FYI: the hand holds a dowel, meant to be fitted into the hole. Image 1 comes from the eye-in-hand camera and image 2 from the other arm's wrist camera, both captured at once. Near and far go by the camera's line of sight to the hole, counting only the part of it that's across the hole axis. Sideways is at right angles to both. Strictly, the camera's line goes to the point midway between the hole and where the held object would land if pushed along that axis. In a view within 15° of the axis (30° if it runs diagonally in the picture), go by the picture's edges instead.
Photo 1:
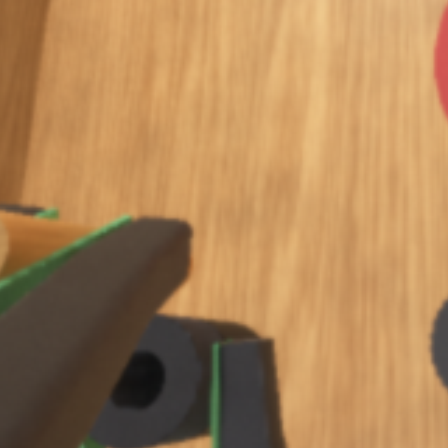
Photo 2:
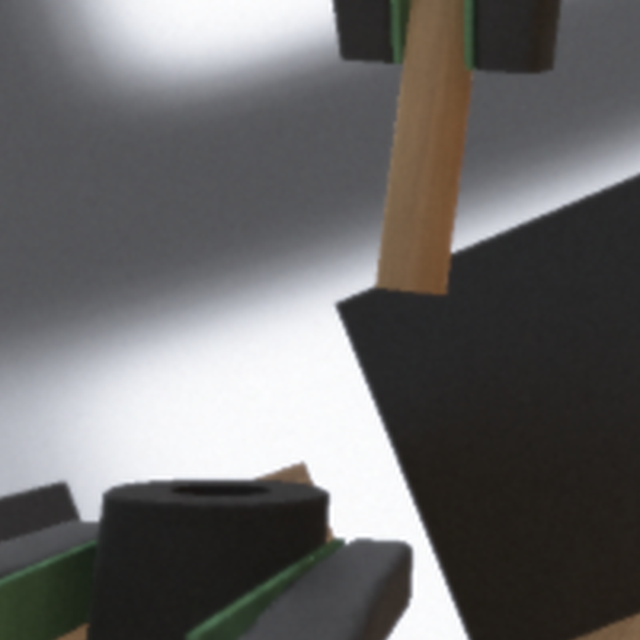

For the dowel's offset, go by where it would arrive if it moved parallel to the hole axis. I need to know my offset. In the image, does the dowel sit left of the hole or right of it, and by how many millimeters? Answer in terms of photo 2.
Right of it, 20.1 mm
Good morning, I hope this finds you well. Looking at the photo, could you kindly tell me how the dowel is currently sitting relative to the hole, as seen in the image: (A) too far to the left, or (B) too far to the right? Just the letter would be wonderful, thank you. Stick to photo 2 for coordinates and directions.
B
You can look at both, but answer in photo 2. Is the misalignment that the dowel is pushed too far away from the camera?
Yes
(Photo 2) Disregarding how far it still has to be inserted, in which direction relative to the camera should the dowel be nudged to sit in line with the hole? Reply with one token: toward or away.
toward
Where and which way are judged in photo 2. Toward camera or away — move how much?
10.8 mm toward the camera.
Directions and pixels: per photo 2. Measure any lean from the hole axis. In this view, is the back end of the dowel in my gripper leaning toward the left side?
No
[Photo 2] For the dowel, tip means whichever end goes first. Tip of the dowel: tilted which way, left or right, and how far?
2° to the left
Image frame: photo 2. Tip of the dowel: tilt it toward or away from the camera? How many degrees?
Toward, 4°
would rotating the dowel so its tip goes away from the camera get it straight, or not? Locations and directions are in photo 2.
no
